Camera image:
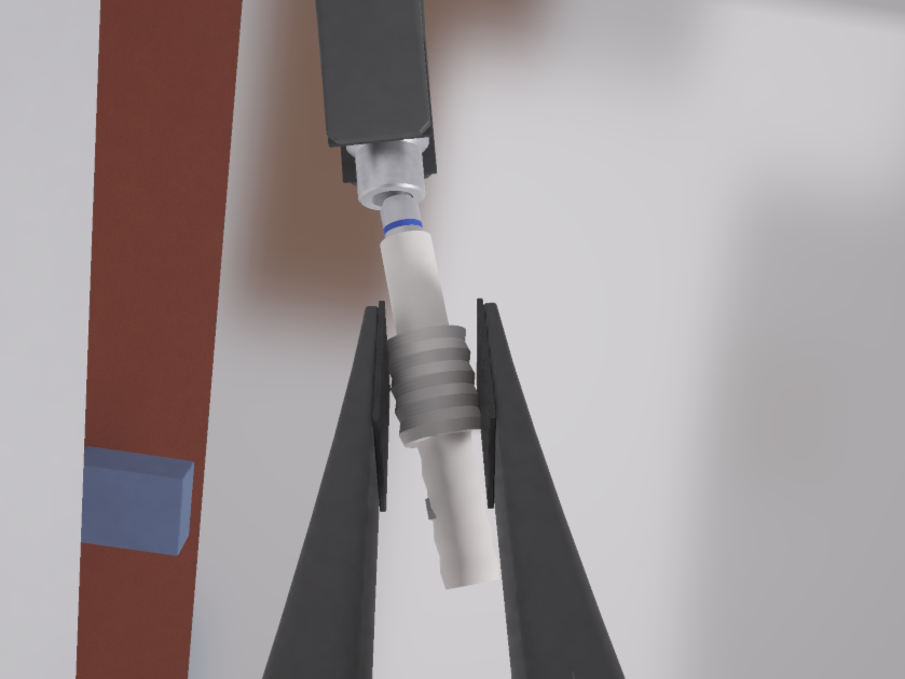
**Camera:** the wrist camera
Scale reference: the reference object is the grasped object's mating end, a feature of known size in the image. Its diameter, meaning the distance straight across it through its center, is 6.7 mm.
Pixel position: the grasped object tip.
(397, 200)
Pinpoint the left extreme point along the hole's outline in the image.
(370, 200)
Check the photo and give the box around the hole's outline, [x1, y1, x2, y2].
[370, 190, 413, 206]
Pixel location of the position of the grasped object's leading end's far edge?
(398, 206)
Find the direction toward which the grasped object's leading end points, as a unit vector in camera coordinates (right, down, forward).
[-0.19, -0.95, 0.26]
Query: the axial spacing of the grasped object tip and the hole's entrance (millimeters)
2
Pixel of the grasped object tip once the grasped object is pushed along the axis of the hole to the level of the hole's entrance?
(396, 188)
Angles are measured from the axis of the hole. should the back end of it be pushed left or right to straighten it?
left
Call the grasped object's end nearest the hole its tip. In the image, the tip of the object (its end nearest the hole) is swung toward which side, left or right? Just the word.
left
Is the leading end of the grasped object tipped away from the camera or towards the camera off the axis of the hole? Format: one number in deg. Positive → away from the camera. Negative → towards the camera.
1
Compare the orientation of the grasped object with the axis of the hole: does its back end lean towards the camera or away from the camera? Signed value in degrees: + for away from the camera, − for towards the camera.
-1
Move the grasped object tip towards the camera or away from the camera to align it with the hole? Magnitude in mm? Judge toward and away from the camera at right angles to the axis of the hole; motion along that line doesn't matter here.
5 mm away
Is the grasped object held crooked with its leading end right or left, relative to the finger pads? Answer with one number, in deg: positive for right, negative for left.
-9
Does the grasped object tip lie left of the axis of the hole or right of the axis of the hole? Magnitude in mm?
1 mm right
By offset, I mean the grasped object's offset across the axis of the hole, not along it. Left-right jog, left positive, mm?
1 mm
